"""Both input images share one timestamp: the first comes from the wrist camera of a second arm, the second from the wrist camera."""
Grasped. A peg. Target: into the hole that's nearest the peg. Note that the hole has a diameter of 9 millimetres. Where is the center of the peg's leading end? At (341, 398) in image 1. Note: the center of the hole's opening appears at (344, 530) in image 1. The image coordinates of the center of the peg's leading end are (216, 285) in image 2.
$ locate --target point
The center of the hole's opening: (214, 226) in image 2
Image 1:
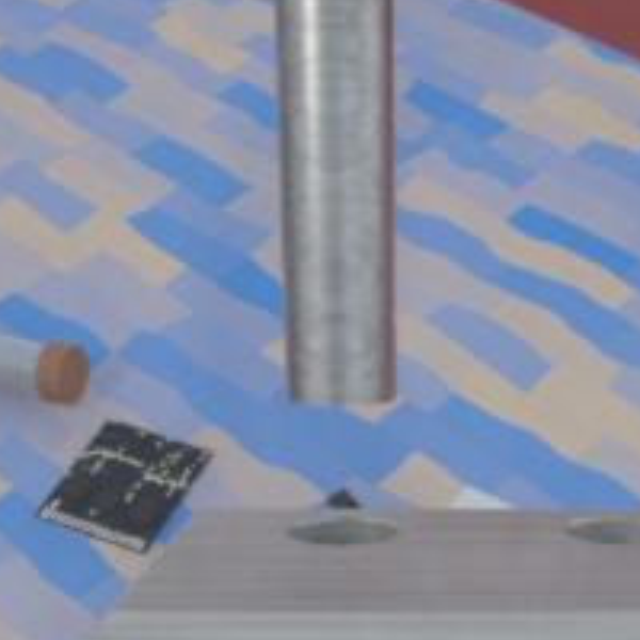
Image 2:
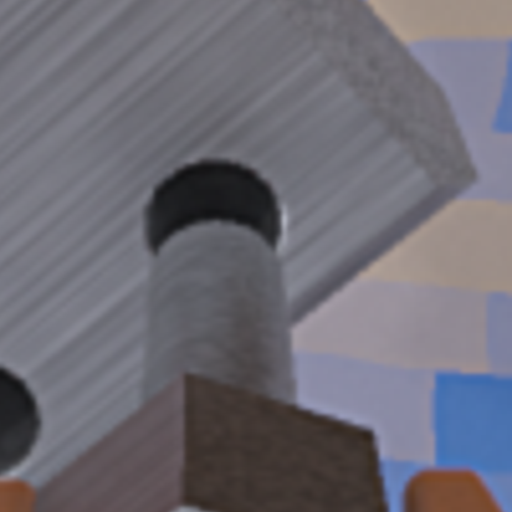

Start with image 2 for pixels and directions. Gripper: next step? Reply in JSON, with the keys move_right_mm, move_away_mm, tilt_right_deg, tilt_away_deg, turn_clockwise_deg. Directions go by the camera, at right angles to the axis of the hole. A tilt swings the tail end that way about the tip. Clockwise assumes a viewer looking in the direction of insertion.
{"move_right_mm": 0.0, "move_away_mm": 0.0, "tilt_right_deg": 0, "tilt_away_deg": 0, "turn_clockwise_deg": 0}
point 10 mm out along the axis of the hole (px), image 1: (342, 403)
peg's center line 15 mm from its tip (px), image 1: (337, 194)
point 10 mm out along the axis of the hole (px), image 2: (216, 284)
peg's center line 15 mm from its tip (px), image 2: (218, 391)
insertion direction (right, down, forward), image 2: [-0.01, -0.34, 0.94]
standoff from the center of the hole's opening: 10 mm
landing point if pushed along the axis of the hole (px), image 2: (214, 225)
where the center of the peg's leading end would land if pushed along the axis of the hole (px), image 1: (344, 530)
